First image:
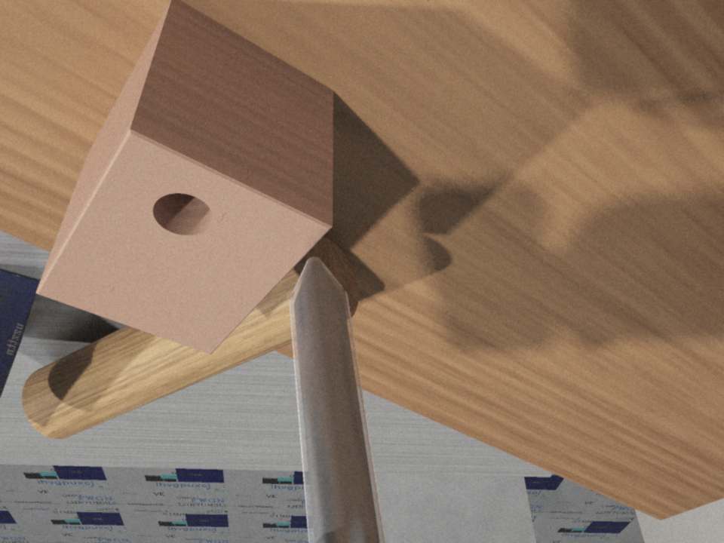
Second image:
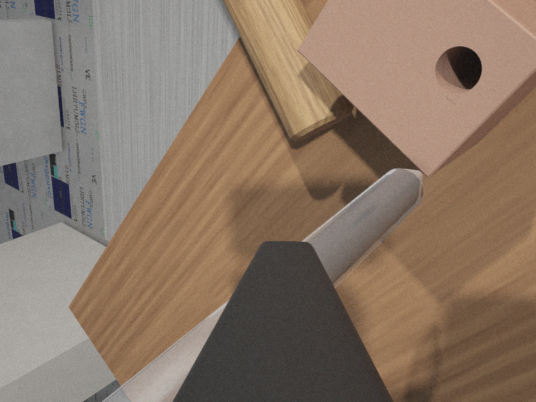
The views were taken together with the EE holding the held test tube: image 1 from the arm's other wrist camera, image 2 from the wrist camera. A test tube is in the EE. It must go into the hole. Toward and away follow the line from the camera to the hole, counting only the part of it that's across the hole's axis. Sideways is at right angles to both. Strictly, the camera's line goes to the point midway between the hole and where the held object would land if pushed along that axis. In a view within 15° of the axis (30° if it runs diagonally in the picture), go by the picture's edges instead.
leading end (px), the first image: (314, 261)
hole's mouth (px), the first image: (182, 214)
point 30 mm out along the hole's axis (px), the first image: (156, 341)
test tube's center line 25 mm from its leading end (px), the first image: (327, 372)
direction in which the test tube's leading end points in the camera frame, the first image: [-0.13, -0.74, 0.65]
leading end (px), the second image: (417, 175)
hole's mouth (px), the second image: (457, 70)
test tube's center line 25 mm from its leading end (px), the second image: (372, 215)
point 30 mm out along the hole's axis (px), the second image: (410, 84)
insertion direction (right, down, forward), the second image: [0.60, -0.29, 0.75]
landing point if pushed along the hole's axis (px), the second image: (430, 166)
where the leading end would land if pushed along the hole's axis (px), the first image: (315, 227)
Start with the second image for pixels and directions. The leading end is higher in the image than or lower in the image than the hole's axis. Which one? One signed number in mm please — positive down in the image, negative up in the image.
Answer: 18.8
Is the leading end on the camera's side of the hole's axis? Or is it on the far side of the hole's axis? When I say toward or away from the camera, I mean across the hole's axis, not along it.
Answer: far side
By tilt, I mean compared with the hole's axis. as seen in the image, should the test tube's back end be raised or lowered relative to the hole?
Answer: it should be raised.
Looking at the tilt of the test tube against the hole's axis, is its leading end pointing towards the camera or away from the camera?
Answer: towards
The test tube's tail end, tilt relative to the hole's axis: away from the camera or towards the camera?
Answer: away
